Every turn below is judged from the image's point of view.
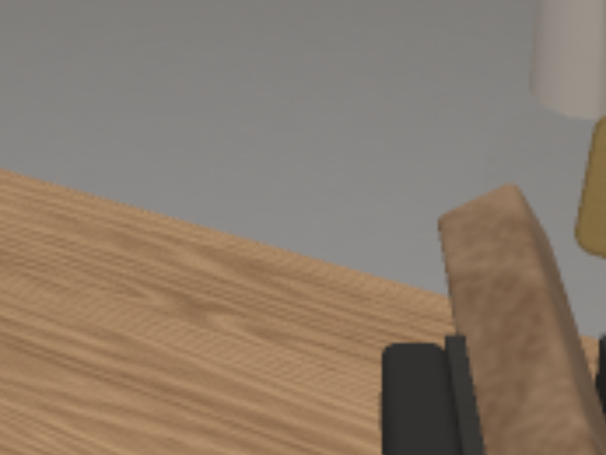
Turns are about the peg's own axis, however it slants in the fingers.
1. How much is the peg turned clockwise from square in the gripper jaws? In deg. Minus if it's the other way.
-30
